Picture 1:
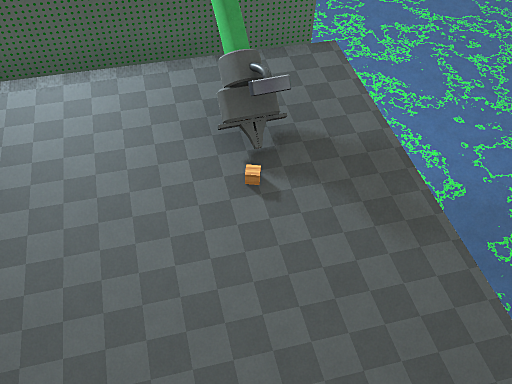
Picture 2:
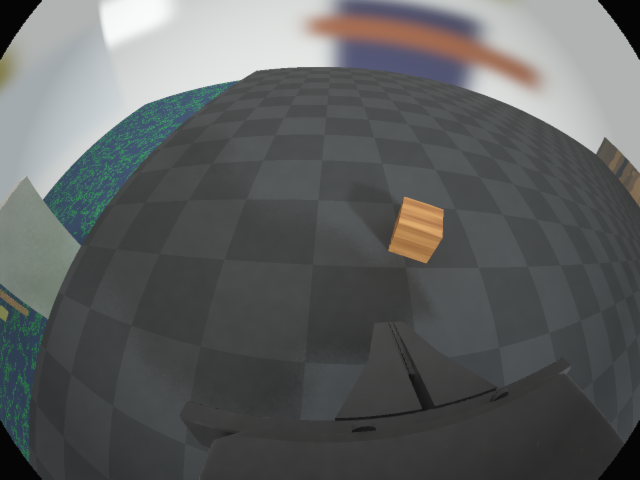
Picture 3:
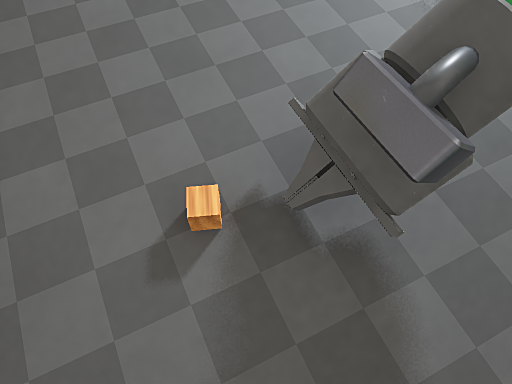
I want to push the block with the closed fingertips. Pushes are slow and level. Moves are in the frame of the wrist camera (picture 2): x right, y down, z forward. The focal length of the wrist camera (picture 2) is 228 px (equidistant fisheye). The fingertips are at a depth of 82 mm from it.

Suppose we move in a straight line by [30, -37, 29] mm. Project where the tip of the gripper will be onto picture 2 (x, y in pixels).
[425, 240]

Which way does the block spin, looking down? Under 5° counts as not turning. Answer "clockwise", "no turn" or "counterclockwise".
counterclockwise
